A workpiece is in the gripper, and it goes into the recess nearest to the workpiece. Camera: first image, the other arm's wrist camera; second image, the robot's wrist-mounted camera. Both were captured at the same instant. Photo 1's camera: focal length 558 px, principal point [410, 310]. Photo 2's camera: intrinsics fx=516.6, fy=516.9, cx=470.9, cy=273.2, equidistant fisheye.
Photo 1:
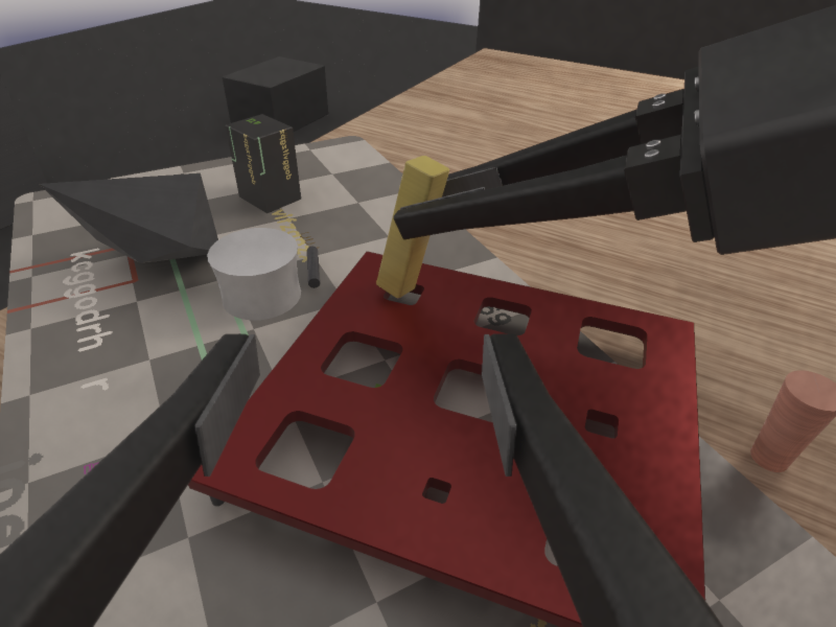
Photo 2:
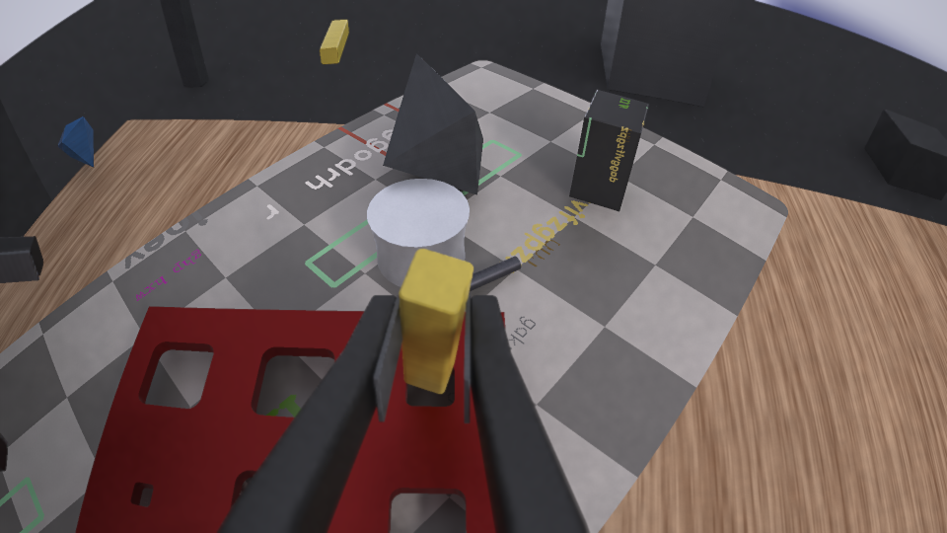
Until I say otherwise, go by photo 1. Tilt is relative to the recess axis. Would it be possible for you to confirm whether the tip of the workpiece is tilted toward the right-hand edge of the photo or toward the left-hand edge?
It is tilted toward the left-hand edge.

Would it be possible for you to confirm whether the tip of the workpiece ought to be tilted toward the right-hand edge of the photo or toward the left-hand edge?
It ought to be tilted toward the right-hand edge.

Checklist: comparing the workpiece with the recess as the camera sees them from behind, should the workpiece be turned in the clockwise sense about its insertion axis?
No

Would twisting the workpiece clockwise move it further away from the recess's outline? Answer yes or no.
Yes

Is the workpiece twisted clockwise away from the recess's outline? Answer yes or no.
Yes

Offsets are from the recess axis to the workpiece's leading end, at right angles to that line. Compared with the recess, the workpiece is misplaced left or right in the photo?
Left

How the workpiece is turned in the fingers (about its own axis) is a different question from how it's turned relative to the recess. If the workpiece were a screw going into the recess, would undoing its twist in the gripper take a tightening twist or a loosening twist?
It would take a loosening twist of 17 degrees.

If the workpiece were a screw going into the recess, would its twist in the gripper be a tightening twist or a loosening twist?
It would be a tightening twist of 17 degrees.

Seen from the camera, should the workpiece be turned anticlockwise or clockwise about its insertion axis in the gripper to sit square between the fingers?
Anticlockwise

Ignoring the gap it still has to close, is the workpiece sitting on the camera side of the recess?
No

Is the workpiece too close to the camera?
No.
